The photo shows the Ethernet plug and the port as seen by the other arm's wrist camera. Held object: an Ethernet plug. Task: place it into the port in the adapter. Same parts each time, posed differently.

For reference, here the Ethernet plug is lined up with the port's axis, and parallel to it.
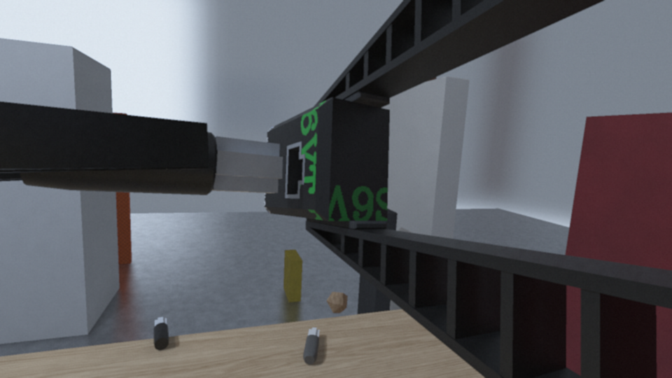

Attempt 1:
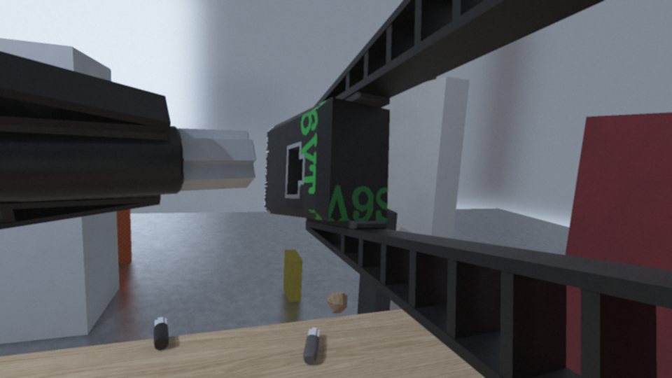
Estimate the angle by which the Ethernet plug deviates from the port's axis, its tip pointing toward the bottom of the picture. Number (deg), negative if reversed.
-6
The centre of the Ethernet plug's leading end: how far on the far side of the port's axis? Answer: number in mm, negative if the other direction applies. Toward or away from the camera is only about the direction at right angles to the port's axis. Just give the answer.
0.3
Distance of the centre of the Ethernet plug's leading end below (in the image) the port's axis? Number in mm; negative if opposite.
-1.7
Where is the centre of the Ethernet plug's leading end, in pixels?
[248, 159]
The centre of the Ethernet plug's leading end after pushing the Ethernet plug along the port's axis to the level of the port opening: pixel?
[293, 164]

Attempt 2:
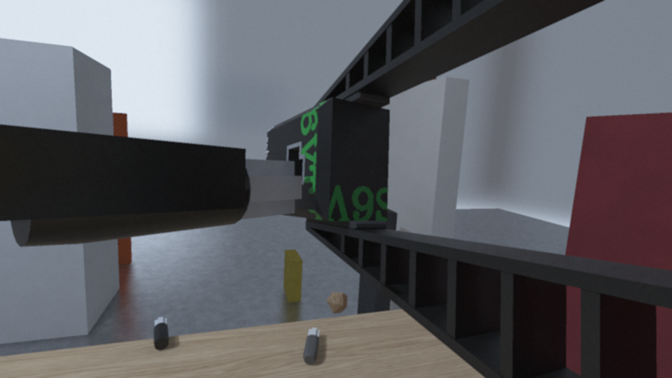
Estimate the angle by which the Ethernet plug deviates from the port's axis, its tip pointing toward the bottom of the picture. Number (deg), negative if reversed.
-3
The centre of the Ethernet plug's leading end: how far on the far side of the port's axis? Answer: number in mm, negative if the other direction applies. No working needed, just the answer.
-6.1
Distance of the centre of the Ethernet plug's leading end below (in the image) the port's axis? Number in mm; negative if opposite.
4.0
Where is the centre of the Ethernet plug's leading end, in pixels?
[285, 187]
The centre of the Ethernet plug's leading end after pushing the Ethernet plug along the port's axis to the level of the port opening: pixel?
[302, 188]

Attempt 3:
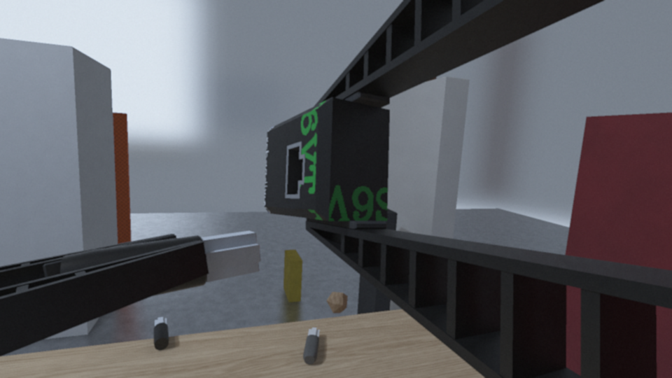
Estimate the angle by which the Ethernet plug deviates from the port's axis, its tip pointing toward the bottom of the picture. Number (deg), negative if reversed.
-7
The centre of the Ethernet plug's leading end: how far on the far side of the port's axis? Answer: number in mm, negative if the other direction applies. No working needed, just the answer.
23.7
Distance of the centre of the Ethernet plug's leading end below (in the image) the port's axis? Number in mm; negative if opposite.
22.0
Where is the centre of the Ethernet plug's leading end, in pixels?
[254, 250]
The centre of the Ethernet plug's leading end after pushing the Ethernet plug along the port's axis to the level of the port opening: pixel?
[260, 250]

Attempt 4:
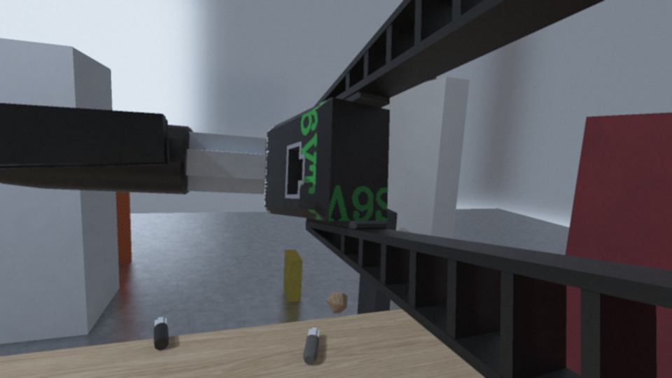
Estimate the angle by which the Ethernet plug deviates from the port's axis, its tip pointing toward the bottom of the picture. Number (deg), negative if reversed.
-1
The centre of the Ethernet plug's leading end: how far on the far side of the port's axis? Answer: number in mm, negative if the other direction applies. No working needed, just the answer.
-8.0
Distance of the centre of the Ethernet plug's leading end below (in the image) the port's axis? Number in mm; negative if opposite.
-0.7
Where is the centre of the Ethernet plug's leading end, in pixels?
[264, 165]
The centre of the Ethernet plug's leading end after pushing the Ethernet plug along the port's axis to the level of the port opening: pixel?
[307, 169]

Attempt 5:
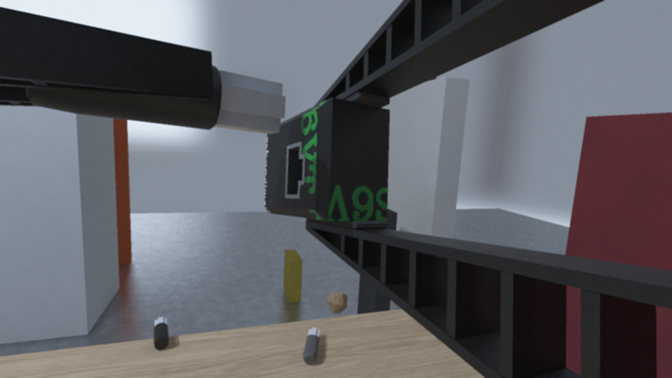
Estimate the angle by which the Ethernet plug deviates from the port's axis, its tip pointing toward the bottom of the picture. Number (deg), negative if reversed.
-1
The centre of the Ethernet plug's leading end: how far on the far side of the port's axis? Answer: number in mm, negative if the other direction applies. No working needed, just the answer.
3.4
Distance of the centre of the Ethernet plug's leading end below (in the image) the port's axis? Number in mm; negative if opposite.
-14.5
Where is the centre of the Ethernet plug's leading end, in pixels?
[276, 109]
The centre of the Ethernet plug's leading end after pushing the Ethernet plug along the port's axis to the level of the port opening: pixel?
[294, 112]

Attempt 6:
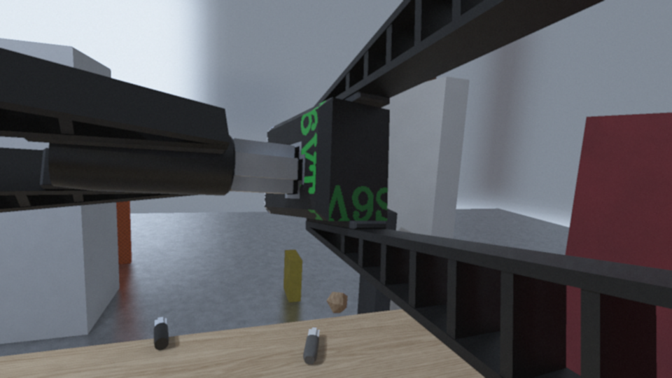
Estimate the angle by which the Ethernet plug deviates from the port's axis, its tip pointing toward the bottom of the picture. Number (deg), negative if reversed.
0
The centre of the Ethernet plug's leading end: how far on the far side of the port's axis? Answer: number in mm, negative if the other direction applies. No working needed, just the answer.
-0.1
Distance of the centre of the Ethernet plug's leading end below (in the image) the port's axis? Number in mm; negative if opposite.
0.0
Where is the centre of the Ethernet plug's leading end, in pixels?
[288, 170]
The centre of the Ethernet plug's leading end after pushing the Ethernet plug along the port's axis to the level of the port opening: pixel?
[293, 170]

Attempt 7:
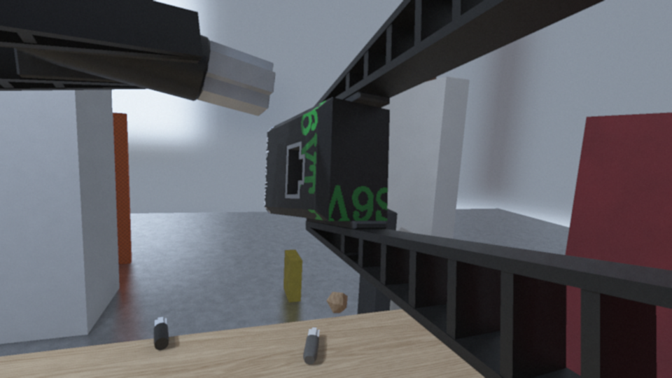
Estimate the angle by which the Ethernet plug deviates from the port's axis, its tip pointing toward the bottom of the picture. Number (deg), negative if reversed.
6
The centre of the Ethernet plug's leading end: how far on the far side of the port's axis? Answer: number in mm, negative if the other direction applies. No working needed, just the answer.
5.3
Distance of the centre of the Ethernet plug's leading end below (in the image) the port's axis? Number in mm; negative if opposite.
-18.7
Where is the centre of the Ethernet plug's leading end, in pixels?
[266, 90]
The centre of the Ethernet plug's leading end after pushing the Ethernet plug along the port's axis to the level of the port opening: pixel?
[294, 96]
